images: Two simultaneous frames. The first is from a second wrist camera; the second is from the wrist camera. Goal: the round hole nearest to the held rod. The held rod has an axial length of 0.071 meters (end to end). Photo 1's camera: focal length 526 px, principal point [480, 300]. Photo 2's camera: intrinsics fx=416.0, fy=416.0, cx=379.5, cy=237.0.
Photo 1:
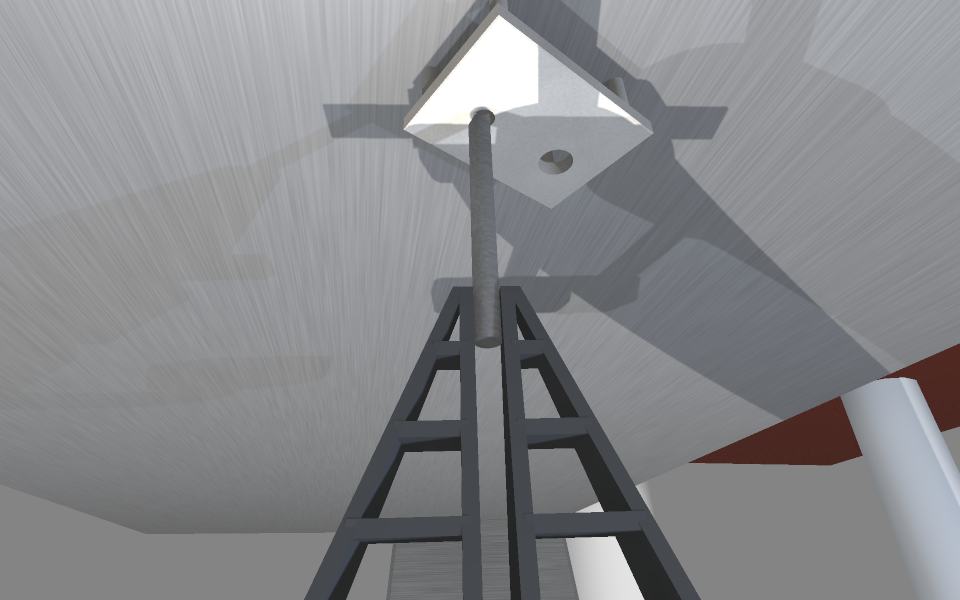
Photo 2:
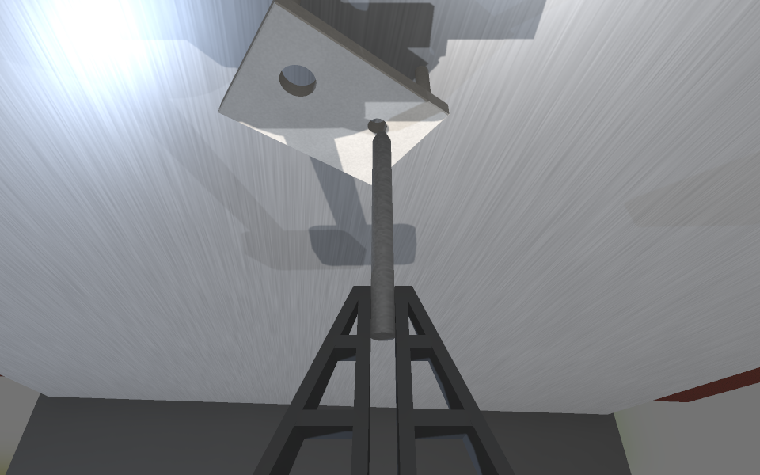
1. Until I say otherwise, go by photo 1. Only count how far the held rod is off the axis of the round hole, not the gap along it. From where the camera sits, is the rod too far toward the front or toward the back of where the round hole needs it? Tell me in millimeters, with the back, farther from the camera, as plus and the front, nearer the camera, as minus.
-2 mm

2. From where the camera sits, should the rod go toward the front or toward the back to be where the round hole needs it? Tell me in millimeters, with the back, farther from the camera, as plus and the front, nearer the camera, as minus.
+2 mm

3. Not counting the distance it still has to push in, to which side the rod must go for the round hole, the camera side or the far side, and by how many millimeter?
To the far side, 2 mm.

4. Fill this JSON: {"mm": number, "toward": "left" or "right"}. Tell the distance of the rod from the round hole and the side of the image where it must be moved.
{"mm": 1, "toward": "right"}
